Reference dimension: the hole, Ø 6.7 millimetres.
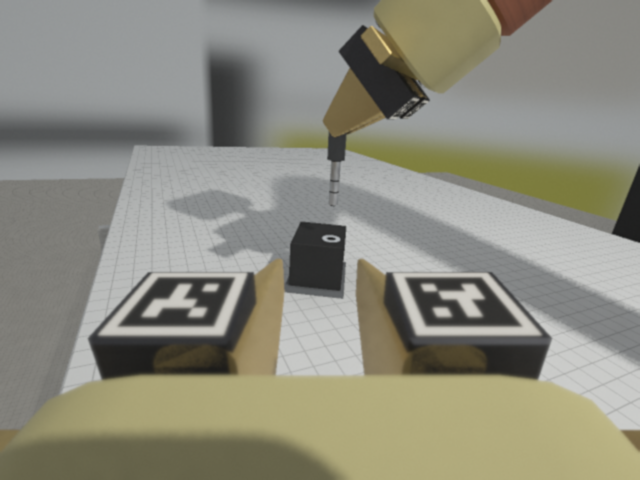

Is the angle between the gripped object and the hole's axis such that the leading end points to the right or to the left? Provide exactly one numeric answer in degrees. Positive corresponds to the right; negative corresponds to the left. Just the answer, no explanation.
+1.4

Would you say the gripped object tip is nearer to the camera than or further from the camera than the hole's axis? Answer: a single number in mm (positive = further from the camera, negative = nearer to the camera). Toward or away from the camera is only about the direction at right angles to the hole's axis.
+1
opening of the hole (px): (331, 238)
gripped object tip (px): (333, 205)
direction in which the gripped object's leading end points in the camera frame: [-0.04, 0.93, 0.37]
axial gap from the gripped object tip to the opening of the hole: 23 mm
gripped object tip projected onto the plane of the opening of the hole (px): (330, 237)
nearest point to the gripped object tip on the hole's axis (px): (334, 205)
